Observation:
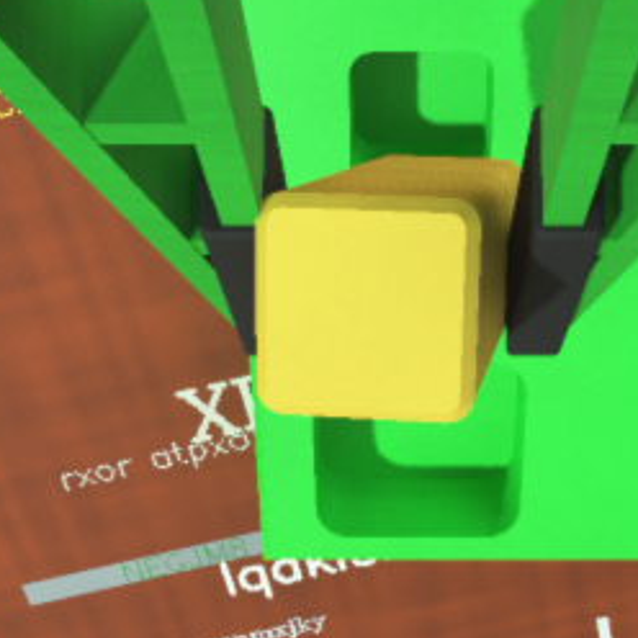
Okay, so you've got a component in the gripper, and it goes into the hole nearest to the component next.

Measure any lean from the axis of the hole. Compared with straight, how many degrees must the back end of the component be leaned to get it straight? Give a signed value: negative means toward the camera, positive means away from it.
+19°
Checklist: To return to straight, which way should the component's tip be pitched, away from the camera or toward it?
The tip should be pitched 19° toward the camera.
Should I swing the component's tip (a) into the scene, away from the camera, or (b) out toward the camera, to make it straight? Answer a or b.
b
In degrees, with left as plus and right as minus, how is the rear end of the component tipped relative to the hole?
+7°
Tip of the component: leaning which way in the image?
Right
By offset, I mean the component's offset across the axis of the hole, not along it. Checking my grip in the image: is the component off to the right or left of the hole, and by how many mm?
Right, 2.8 mm
